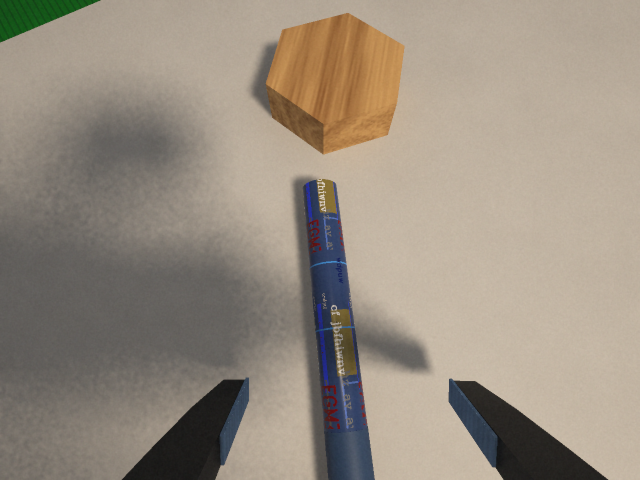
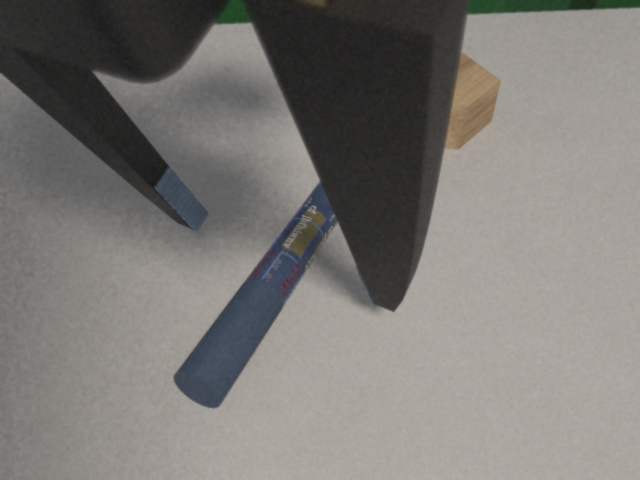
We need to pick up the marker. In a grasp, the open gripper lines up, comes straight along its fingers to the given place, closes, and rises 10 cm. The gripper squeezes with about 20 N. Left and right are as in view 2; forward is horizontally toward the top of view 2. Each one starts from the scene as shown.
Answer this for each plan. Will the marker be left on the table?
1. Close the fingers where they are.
Yes
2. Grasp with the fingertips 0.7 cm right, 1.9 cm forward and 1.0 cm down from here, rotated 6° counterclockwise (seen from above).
No
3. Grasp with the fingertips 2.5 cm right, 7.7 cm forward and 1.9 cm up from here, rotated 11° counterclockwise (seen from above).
Yes
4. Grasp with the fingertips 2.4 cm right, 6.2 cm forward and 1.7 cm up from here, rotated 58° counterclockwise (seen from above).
Yes
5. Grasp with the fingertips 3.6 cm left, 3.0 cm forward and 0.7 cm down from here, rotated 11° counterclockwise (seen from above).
Yes
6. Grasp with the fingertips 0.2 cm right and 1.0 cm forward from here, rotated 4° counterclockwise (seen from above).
Yes
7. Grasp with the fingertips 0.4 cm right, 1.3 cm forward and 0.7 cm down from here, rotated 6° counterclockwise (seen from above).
No
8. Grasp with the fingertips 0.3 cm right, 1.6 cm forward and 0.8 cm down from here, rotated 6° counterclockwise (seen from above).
No
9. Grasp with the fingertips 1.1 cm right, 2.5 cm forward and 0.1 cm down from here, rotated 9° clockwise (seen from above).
Yes
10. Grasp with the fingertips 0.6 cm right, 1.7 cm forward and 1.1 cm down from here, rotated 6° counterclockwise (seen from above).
No
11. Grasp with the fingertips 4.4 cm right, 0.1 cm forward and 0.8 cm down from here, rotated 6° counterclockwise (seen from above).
Yes
